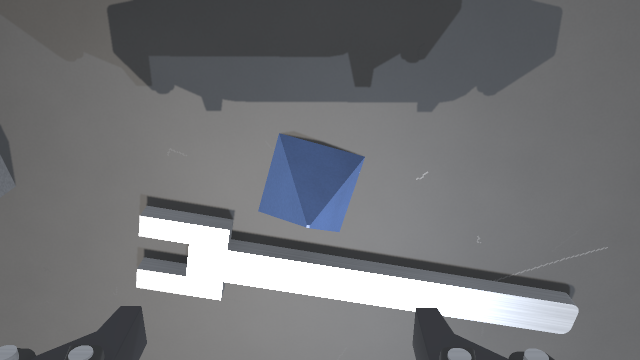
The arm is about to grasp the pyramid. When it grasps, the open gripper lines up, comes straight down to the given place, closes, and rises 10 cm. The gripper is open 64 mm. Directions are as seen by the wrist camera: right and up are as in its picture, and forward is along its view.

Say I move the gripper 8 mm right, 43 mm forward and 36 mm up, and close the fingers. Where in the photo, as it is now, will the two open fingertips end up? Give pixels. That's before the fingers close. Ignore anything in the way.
(213, 174) and (413, 175)

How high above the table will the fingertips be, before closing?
21 mm

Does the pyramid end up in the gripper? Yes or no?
No
